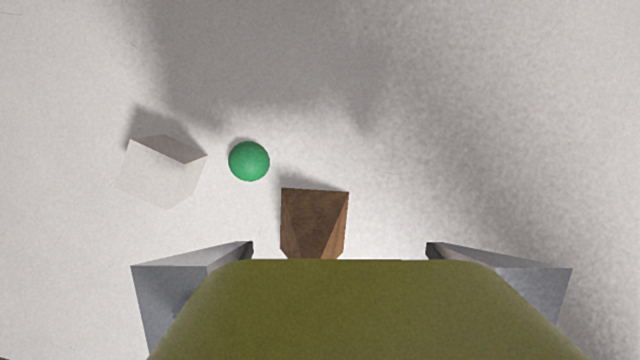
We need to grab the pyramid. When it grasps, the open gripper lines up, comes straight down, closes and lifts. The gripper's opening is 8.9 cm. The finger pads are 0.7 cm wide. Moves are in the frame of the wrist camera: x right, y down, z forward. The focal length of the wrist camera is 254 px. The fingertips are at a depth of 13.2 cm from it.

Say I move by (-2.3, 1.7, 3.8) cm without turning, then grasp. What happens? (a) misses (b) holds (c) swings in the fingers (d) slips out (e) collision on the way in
b

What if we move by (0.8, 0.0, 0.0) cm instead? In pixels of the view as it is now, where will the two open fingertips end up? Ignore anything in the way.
(269, 246) and (440, 247)

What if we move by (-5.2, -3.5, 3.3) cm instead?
(186, 180) and (323, 180)

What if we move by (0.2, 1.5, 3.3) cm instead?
(270, 255) and (407, 256)

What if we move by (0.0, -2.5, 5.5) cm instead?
(273, 193) and (394, 193)

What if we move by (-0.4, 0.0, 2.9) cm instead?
(259, 234) and (399, 235)

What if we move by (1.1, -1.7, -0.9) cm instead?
(271, 217) and (455, 218)

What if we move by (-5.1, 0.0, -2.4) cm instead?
(119, 261) and (329, 263)
